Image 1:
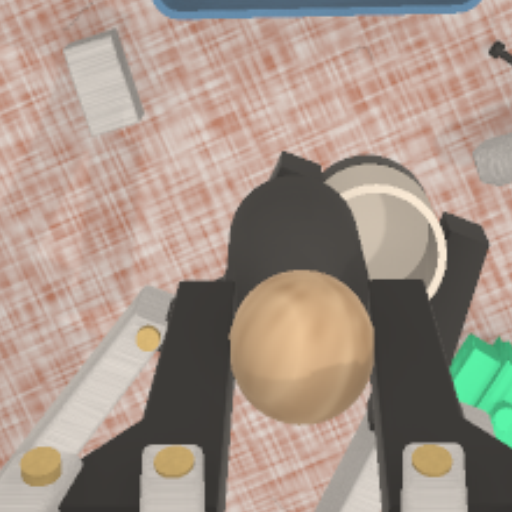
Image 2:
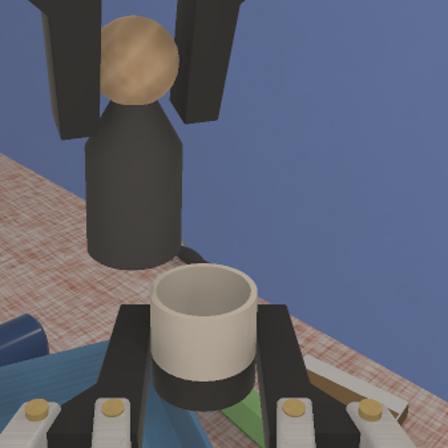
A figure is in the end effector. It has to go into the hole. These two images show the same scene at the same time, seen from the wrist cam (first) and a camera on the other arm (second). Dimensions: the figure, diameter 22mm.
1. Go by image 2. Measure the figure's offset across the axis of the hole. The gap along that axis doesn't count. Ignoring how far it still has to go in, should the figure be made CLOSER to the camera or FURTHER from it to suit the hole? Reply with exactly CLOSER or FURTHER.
CLOSER
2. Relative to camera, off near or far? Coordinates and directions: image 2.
Far
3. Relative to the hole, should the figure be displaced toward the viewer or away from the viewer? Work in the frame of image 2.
Toward the viewer
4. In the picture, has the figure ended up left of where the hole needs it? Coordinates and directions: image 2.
Yes
